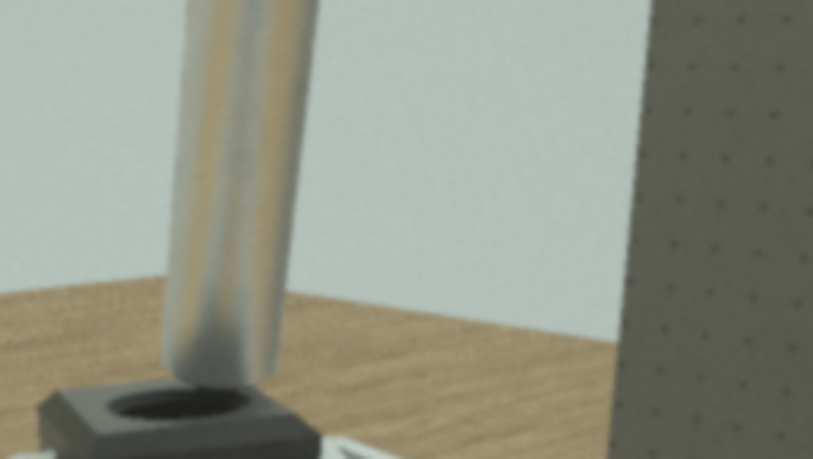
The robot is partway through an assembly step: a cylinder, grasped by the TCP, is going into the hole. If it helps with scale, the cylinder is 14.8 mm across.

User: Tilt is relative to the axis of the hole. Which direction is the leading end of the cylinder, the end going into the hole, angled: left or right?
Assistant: left
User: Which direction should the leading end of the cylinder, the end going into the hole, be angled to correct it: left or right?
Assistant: right
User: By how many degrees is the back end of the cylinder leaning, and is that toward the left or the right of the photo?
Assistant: 7°, toward the right.
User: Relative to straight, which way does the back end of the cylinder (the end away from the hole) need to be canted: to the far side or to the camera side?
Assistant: Far side
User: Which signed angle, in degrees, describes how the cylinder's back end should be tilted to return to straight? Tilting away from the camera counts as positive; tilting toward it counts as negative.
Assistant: +17°
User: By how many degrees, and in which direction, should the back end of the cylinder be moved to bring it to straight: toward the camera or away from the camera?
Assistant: 17°, away from the camera
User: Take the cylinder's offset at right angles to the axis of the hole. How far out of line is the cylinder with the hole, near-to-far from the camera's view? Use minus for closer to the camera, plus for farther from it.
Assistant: +11 mm
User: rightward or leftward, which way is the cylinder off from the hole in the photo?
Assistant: rightward
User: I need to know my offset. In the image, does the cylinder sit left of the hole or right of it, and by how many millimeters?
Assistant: Right of it, 5 mm
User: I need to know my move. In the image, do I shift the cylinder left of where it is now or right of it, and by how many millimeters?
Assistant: Left of it, 5 mm
